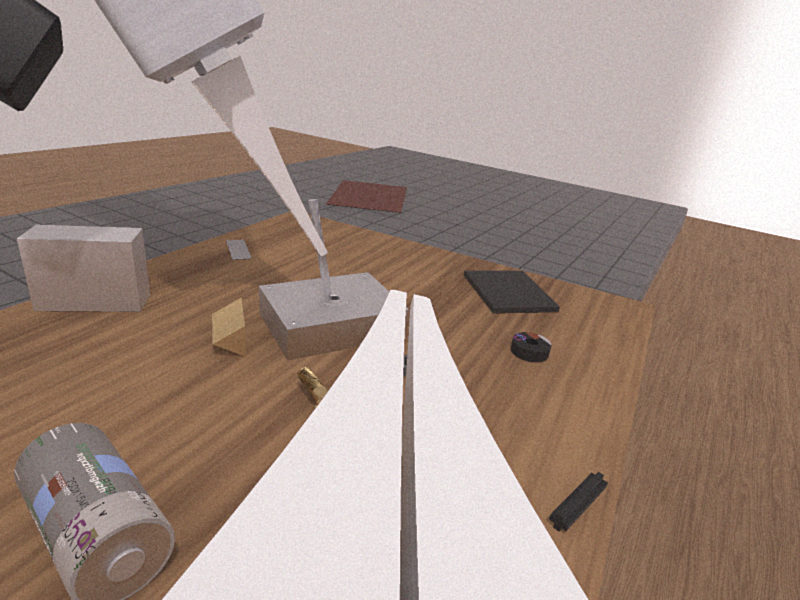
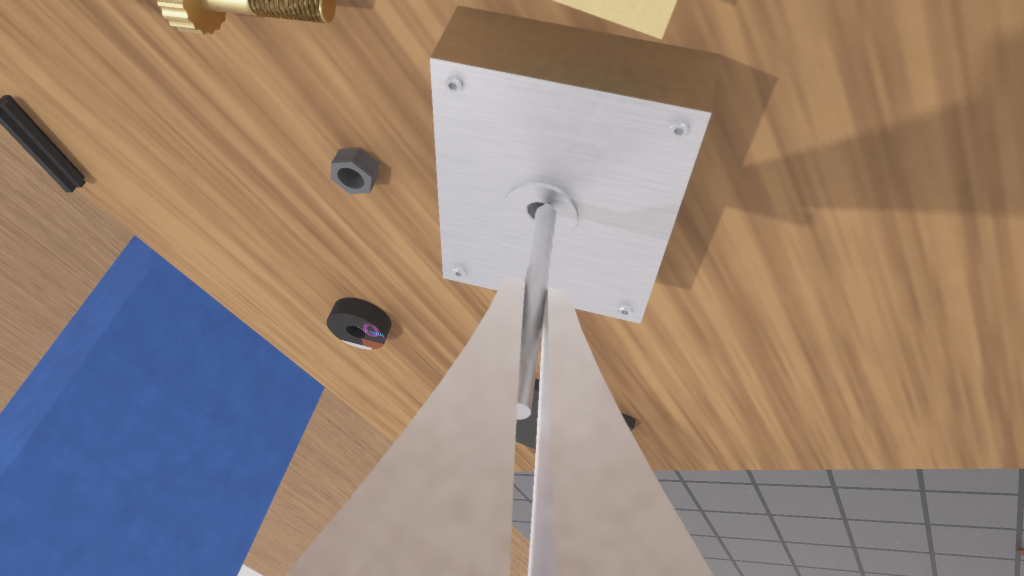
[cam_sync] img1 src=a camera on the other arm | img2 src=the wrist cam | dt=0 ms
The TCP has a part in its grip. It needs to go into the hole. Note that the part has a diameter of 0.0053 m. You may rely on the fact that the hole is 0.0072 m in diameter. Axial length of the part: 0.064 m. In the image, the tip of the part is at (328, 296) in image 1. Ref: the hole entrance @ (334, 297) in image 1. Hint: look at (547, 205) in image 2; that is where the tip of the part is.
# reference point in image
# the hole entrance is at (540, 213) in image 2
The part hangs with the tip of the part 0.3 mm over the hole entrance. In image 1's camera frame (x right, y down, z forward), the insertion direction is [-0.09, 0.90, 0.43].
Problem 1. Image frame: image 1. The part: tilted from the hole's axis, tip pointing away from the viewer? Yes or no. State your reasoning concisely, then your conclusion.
Tip at (328, 296)
50 mm back along its center line: (316, 222)
If it were straight, that would be at (331, 223)
The difference has a component of 1.2 px away from the viewer
At about 0.52 px/mm, that's 1.2 / 0.52 = 2.3 mm
Its tail end leans asin(2.3 / 50) = 3° that way, so its tip points toward the viewer
Answer: No
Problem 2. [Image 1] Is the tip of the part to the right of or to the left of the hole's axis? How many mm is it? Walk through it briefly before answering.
Tip at (328, 296), hole at (334, 297)
Gap along the axis ≈ 0.3 mm
Pushed straight in, it lands at (328, 297)
Its miss has a component of 6.1 px to the left
Scale that way ≈ 1.54 px/mm
Offset = 6.1 / 1.54 = 4.0 mm
Answer: Left, 4.0 mm
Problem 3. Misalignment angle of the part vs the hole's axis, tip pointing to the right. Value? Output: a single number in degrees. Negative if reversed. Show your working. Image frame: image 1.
Tip at (328, 296)
50 mm back along its center line: (316, 222)
If it were straight, that would be at (331, 223)
The difference has a component of 15.2 px to the left
At about 1.65 px/mm, that's 15.2 / 1.65 = 9.2 mm
Its tail end leans asin(9.2 / 50) = 11° that way, so its tip points to the right
Answer: +11
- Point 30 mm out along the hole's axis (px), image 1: (336, 254)
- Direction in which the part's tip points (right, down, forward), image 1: [0.10, 0.91, 0.41]
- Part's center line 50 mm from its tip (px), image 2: (525, 354)
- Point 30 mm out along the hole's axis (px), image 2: (511, 303)
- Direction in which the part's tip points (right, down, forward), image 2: [0.13, -0.70, 0.71]
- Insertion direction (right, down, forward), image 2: [0.25, -0.78, 0.58]
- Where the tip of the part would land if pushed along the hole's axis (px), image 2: (547, 205)
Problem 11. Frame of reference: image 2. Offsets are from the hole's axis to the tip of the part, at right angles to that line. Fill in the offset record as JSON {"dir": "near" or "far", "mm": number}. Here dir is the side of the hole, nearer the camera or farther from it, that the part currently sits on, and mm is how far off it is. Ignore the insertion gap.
{"dir": "near", "mm": 3.8}
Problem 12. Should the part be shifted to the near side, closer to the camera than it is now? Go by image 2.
No
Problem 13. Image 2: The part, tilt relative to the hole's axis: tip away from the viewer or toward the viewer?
Away
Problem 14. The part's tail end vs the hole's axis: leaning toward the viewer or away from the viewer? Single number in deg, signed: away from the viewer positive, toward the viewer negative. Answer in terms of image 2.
-10
